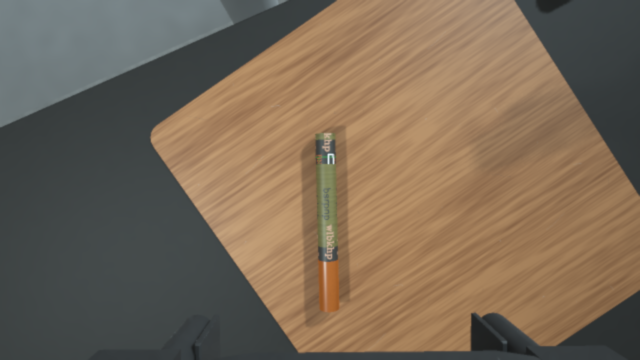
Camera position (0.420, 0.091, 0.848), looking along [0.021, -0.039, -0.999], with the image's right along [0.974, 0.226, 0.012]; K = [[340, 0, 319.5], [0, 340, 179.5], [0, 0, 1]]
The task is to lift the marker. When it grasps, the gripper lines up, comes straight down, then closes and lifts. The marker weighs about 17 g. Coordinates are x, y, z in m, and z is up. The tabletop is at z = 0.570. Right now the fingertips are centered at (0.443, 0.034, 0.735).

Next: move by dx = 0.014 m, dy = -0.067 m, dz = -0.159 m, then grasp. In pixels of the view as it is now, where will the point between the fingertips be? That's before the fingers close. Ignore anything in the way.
(326, 323)

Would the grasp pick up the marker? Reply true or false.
false

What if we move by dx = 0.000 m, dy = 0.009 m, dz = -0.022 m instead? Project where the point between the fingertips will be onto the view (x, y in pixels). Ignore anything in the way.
(345, 294)

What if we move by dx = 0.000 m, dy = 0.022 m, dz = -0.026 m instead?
(352, 260)

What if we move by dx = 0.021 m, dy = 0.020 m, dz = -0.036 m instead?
(394, 269)

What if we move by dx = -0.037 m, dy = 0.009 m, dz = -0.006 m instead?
(249, 289)

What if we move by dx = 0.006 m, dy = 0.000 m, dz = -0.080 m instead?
(343, 273)

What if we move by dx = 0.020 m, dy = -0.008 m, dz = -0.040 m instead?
(376, 323)
